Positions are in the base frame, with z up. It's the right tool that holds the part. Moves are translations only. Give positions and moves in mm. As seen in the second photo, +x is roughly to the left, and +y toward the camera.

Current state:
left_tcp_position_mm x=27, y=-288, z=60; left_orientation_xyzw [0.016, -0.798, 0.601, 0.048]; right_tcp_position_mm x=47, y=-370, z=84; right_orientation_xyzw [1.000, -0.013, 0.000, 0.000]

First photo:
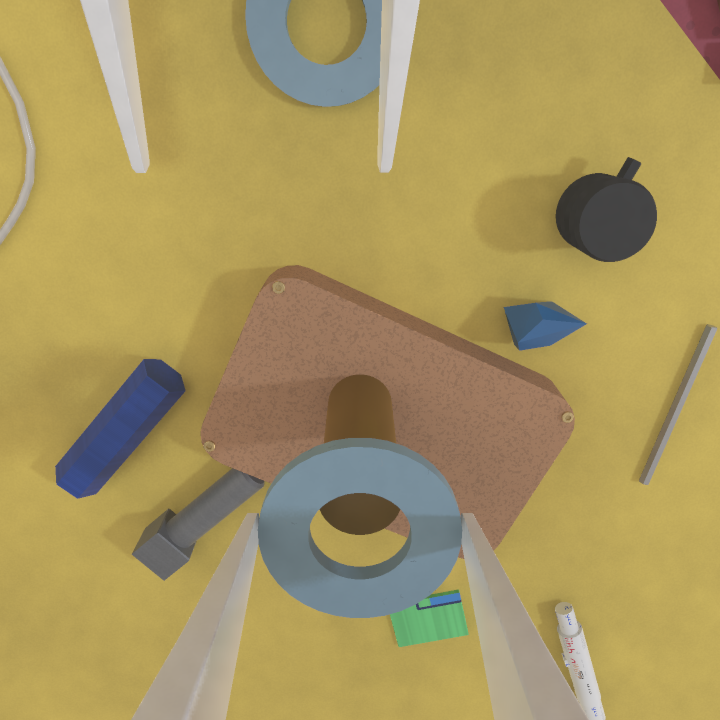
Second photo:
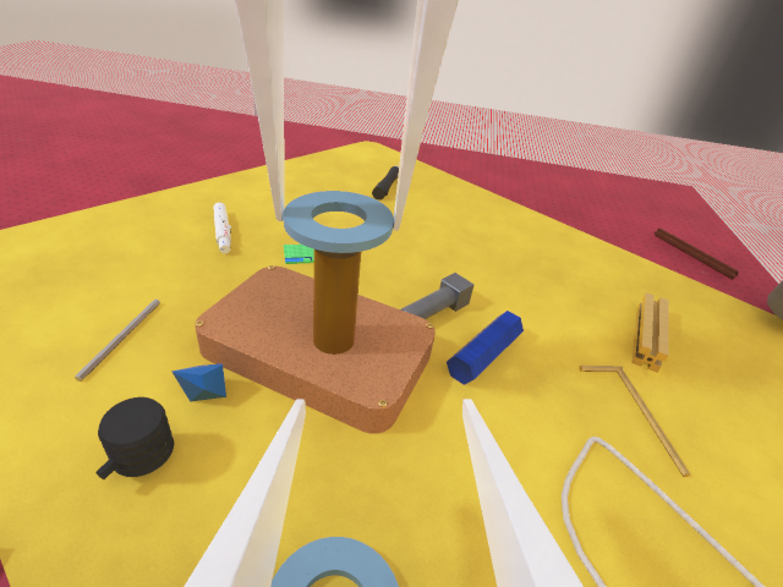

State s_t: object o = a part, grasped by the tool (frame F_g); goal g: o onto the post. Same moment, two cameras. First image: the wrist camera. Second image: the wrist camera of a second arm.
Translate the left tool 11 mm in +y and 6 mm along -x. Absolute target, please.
x=21, y=-277, z=60
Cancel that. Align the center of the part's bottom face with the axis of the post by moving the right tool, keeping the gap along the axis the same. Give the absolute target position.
x=47, y=-370, z=84
